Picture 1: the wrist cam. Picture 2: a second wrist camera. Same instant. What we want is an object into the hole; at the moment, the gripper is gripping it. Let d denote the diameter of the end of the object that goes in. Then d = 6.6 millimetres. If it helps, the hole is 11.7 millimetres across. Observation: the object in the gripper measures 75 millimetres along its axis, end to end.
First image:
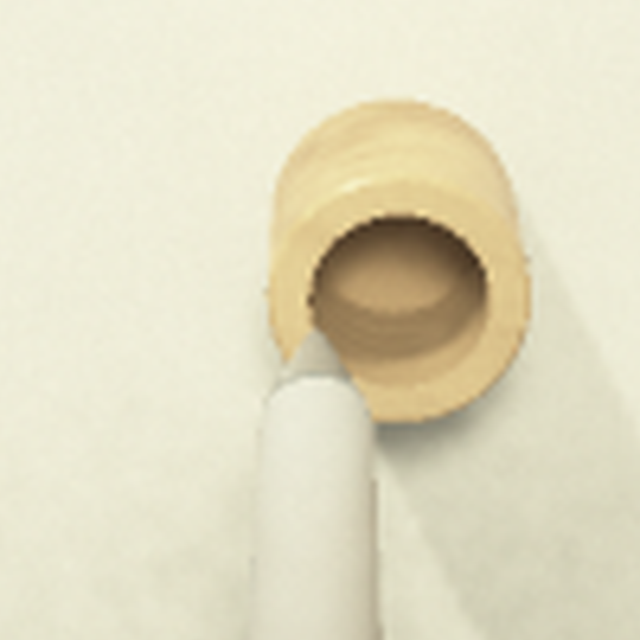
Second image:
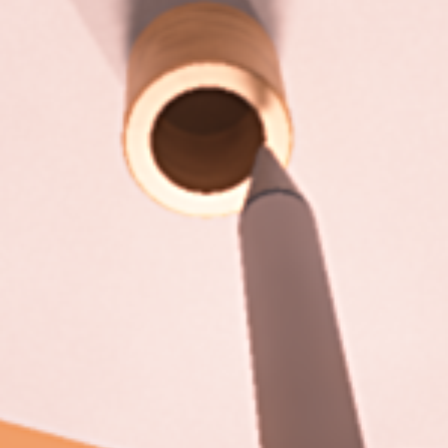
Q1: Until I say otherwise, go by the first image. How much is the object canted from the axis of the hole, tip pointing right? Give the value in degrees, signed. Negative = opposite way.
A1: 0
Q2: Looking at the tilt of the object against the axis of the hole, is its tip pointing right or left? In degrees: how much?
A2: 0 degrees
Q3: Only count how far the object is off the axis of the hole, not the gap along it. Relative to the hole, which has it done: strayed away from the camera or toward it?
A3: away
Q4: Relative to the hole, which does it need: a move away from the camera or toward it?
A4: toward
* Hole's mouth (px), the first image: (399, 301)
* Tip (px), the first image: (315, 340)
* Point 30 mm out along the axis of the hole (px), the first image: (411, 472)
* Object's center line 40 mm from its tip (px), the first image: (315, 595)
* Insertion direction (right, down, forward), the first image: [0.02, -0.32, 0.95]
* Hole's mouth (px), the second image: (208, 140)
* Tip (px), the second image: (265, 152)
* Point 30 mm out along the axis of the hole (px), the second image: (218, 290)
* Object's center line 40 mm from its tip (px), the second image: (301, 384)
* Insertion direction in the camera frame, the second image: [-0.06, -0.27, 0.96]
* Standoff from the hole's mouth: 5.2 mm
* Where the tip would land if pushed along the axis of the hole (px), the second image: (261, 130)
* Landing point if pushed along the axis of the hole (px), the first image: (315, 313)
